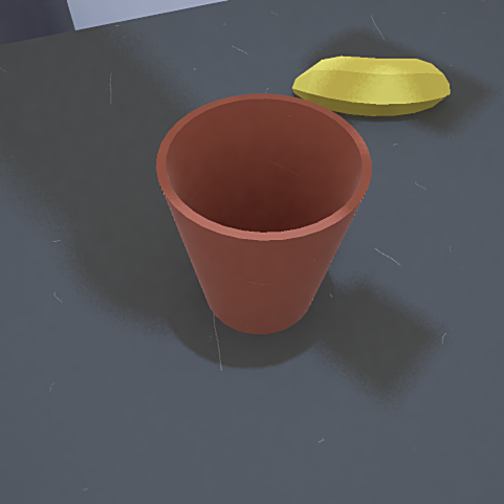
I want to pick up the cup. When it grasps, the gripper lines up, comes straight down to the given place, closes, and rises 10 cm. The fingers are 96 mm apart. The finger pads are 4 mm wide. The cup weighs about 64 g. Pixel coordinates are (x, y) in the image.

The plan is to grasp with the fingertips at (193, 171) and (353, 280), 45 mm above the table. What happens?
It's held firmly, and lifts cleanly.
